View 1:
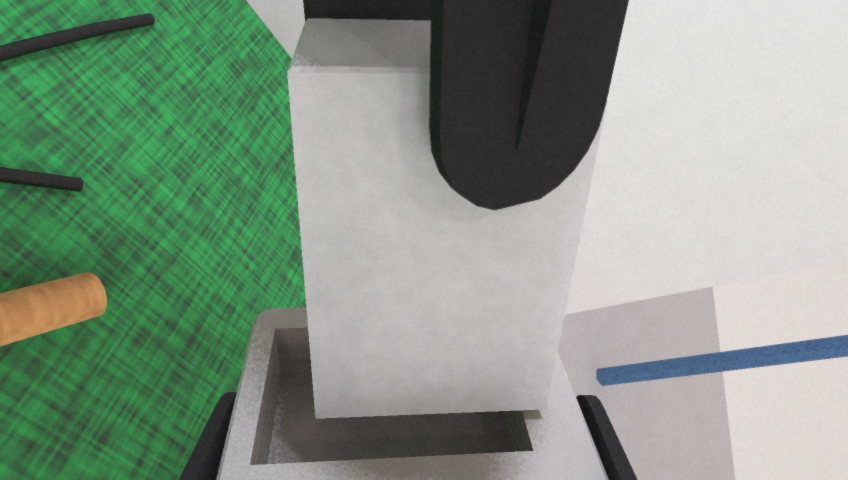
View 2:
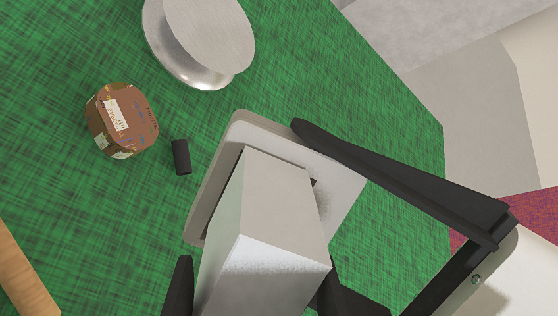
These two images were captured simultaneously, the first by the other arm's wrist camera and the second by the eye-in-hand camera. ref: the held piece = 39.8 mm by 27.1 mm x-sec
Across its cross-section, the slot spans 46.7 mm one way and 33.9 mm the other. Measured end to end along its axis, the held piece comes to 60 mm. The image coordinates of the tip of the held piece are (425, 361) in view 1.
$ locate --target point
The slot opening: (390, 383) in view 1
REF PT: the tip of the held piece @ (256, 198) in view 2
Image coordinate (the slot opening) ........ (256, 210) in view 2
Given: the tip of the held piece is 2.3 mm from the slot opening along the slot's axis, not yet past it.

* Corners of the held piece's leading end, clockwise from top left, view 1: (326, 321), (511, 316), (541, 409), (319, 418)
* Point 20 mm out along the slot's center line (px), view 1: (390, 298)
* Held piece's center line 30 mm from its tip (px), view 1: (432, 226)
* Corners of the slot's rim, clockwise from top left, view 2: (241, 149), (317, 180), (269, 263), (199, 238)
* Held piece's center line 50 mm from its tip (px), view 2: (256, 281)
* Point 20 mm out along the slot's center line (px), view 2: (256, 238)
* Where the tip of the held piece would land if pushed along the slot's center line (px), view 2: (256, 195)
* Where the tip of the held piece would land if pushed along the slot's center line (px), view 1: (425, 370)
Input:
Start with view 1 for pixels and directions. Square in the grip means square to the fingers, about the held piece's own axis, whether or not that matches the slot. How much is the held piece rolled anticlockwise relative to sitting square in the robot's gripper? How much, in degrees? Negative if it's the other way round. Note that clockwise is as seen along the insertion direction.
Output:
-23
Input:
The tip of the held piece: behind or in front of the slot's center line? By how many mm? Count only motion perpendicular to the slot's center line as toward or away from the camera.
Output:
Behind, 3.5 mm
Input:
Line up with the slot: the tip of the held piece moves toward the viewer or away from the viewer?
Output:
Toward
